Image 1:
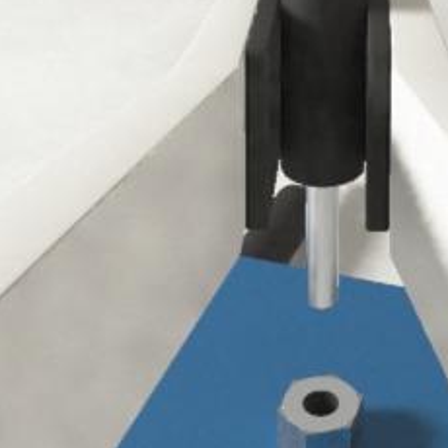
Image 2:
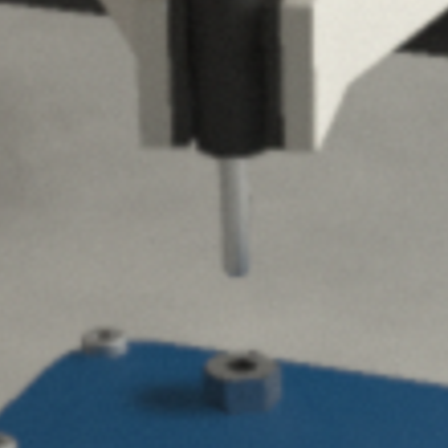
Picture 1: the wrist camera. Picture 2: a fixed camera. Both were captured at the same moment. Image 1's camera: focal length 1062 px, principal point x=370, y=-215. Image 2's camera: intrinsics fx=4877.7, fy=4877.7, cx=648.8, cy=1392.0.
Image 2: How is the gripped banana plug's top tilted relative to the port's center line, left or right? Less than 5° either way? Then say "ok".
ok
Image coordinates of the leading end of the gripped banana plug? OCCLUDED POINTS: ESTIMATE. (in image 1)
x=321, y=302
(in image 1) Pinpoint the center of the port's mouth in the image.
x=320, y=403
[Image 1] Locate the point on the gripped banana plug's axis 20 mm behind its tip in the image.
x=323, y=149
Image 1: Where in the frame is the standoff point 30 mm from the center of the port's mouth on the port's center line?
x=322, y=178
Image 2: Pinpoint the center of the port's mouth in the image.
x=241, y=365
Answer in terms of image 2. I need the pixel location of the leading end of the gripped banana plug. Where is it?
x=237, y=272
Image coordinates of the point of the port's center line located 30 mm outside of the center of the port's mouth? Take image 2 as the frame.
x=233, y=156
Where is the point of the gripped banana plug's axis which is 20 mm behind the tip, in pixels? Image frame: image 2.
x=232, y=131
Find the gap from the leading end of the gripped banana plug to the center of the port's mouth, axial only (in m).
0.014
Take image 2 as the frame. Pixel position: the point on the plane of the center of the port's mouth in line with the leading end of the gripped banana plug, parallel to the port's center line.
x=240, y=366
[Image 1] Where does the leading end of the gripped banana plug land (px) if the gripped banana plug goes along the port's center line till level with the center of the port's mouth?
x=321, y=402
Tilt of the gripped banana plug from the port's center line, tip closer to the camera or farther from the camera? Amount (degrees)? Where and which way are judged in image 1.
0°
